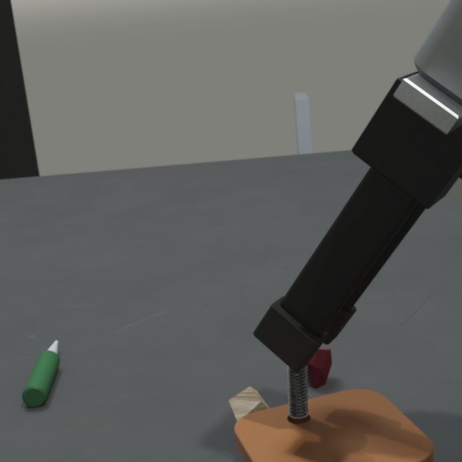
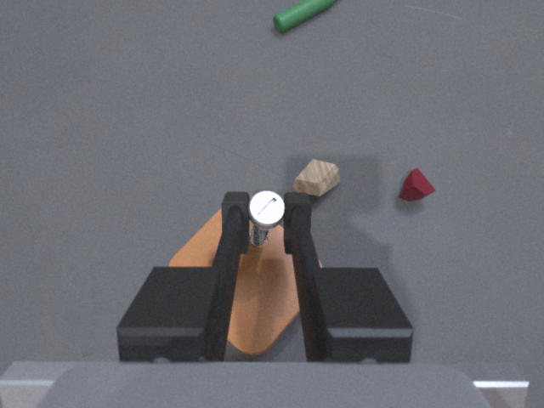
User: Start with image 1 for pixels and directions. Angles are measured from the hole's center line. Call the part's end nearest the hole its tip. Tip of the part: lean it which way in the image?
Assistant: Right
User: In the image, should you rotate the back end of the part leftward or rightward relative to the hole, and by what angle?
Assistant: Leftward, 3.0°
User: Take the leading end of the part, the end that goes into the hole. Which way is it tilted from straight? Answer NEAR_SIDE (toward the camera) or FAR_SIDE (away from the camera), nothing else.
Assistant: NEAR_SIDE
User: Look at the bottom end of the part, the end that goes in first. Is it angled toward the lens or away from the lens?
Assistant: toward
